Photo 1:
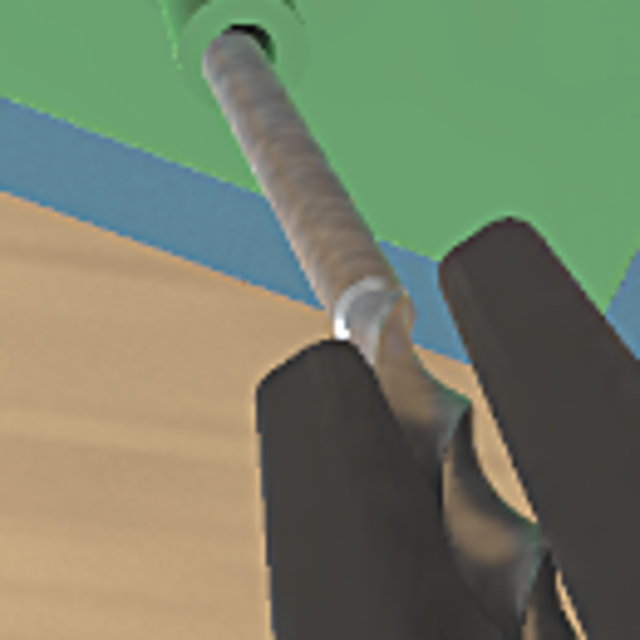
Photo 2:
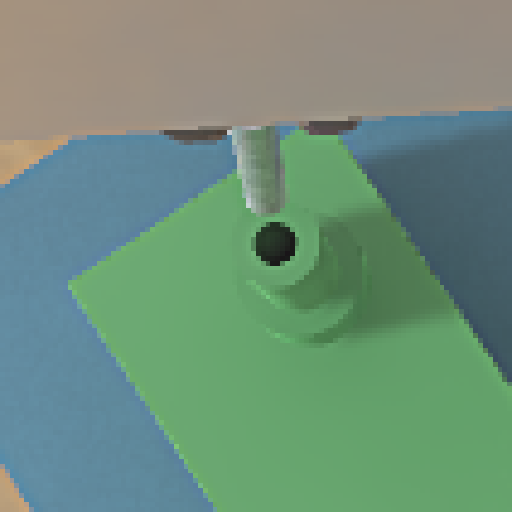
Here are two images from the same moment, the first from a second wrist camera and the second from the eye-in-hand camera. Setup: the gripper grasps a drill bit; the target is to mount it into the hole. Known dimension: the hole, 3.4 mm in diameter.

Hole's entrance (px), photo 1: (243, 53)
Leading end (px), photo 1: (232, 60)
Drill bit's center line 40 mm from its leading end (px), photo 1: (490, 525)
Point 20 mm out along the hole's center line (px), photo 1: (315, 260)
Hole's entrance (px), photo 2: (275, 243)
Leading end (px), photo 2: (266, 195)
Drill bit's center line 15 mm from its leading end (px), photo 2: (257, 148)
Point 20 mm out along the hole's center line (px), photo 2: (237, 198)
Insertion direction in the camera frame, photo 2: [0.03, 0.11, 0.99]
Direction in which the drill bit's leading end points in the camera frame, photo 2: [-0.06, 0.16, 0.99]
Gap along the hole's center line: 5.5 mm
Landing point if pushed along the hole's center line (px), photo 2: (275, 208)
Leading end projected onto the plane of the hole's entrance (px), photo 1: (216, 12)
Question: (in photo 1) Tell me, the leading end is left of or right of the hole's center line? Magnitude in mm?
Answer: Left, 0.7 mm
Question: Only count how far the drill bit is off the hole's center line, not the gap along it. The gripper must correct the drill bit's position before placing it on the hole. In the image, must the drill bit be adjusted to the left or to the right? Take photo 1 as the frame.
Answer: To the right
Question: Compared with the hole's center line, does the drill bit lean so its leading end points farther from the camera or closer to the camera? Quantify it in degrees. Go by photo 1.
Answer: Farther, 4 degrees
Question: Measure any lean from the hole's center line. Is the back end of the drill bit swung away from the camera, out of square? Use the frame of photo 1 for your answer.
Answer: No
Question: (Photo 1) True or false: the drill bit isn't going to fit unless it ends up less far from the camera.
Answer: False
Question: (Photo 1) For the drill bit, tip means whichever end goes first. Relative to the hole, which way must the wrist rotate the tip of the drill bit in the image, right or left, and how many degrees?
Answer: Right, 4 degrees
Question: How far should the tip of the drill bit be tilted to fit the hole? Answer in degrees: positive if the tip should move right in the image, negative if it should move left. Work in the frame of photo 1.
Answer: +4°
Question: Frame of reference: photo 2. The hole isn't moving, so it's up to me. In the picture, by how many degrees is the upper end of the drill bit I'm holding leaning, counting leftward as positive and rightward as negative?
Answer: -5°
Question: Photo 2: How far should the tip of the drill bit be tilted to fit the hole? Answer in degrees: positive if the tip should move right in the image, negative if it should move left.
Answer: +5°
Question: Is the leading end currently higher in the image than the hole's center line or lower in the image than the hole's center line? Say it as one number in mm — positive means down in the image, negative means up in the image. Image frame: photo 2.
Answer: -2.8
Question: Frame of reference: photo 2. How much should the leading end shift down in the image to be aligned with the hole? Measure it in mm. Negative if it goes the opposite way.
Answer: +2.8
